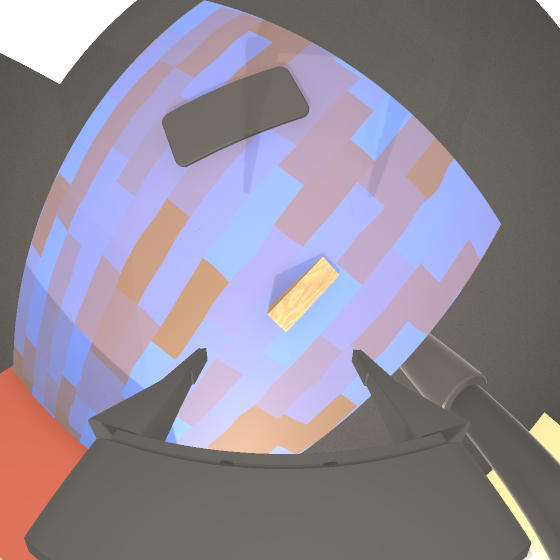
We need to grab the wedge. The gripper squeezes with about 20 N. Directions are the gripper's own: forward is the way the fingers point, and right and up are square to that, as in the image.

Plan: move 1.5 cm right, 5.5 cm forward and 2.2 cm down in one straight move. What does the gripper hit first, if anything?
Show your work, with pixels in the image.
Path of the gripper's tip: [279, 356] to [296, 349]
Height above the table: 8.7 cm to 3.2 cm
Nothing is in the way.
Answer: Nothing

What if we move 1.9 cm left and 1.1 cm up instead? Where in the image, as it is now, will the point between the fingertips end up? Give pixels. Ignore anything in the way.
[251, 341]

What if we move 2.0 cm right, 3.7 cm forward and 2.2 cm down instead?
[303, 358]

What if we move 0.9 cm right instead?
[293, 356]
